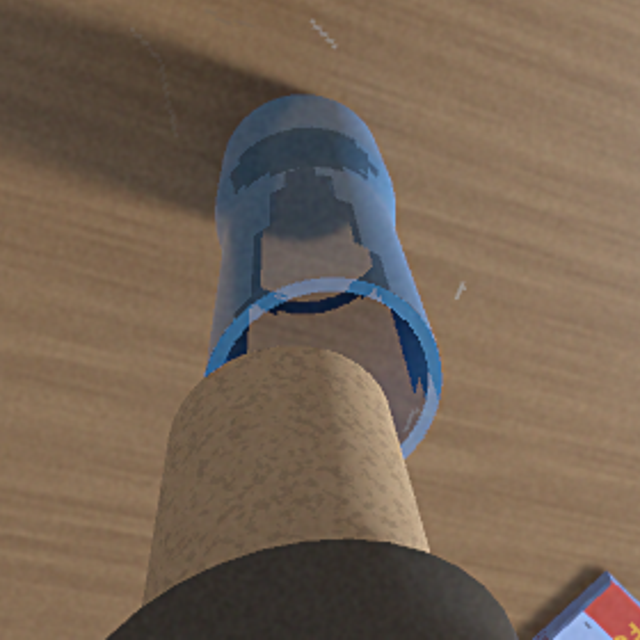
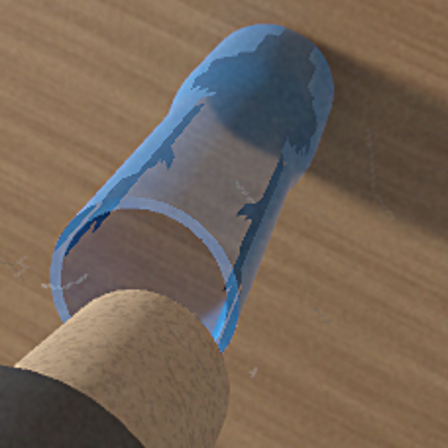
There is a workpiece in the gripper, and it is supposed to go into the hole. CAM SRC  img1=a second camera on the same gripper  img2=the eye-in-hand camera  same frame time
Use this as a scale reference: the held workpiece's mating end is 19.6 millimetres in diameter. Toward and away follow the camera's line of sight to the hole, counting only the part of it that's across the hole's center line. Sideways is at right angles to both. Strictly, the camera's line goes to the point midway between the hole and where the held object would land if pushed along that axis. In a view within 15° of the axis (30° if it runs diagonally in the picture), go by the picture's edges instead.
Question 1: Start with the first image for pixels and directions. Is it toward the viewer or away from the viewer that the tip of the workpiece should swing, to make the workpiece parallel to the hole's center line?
Away

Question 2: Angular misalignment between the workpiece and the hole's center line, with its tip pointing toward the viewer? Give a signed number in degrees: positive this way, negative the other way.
8

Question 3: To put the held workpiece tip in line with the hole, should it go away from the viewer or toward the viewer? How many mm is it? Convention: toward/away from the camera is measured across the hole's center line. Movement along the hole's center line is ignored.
Away, 2.2 mm

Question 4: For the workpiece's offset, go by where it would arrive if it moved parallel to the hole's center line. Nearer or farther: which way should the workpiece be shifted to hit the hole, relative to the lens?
Farther
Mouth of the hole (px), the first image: [325, 388]
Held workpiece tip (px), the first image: [282, 440]
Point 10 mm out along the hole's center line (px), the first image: [331, 440]
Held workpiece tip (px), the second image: [141, 379]
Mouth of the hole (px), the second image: [142, 290]
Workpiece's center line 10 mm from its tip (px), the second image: [104, 430]
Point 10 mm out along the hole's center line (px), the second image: [112, 338]
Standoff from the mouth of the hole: 12.9 mm
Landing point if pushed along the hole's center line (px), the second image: [175, 312]
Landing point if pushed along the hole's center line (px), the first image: [281, 373]

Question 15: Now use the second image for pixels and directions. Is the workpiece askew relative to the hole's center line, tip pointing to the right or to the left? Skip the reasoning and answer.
Right

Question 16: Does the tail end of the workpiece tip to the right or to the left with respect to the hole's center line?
Left
